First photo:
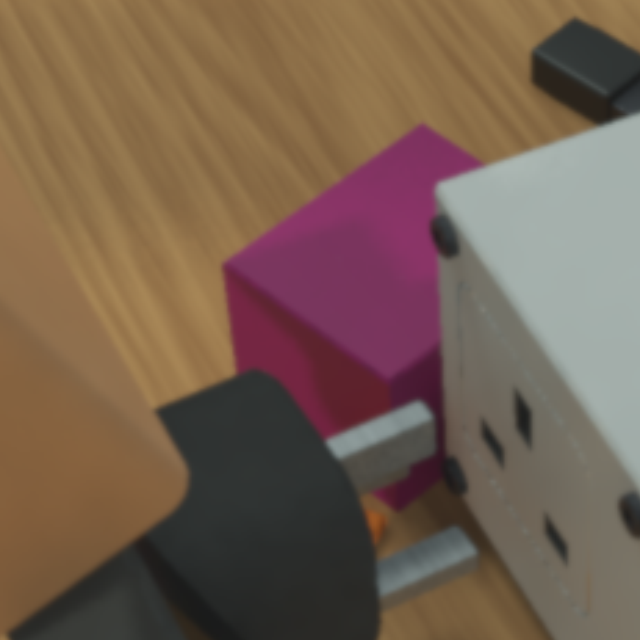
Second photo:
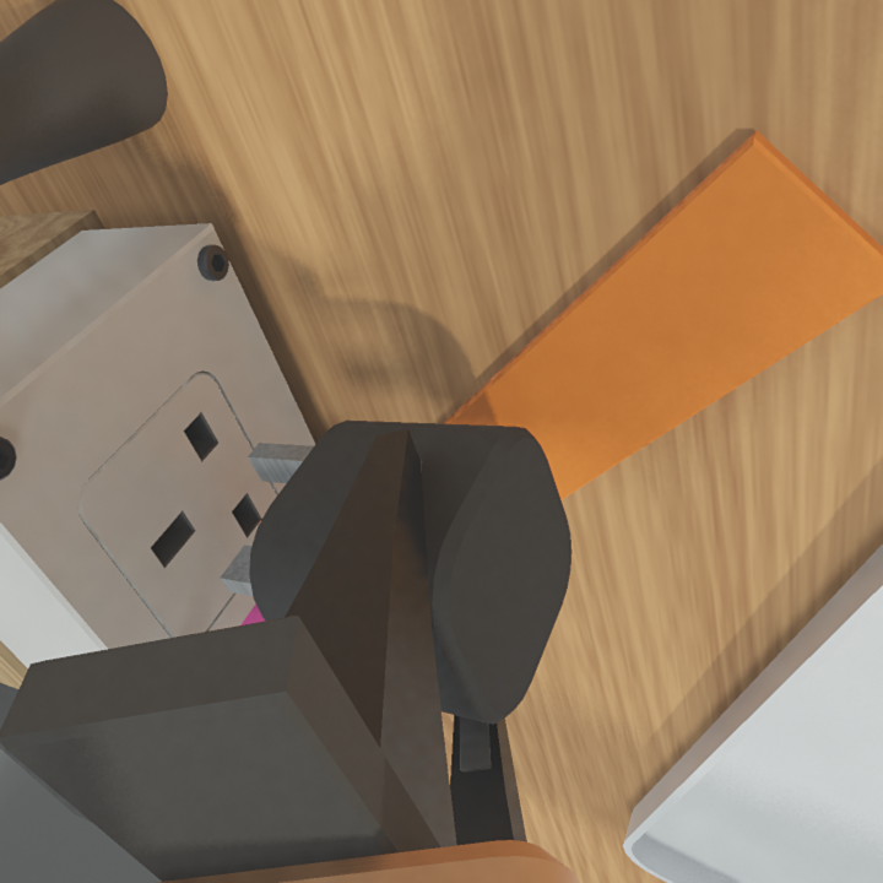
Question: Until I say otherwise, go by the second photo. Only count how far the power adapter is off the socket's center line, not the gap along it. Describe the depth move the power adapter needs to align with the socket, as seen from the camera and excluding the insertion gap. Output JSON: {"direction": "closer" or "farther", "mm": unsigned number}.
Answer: {"direction": "closer", "mm": 3.4}
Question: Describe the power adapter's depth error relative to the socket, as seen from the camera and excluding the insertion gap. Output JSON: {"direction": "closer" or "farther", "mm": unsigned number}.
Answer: {"direction": "farther", "mm": 3.4}
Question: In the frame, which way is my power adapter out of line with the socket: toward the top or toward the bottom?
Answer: bottom
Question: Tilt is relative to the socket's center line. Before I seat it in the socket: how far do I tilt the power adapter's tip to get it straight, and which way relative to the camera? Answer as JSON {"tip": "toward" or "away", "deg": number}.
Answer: {"tip": "toward", "deg": 3}
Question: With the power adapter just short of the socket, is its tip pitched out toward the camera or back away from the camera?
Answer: Back away from the camera
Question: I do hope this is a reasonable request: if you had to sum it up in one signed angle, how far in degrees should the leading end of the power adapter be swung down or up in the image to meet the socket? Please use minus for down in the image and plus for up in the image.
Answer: +2°
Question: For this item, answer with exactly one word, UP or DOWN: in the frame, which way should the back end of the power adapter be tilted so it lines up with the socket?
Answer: DOWN
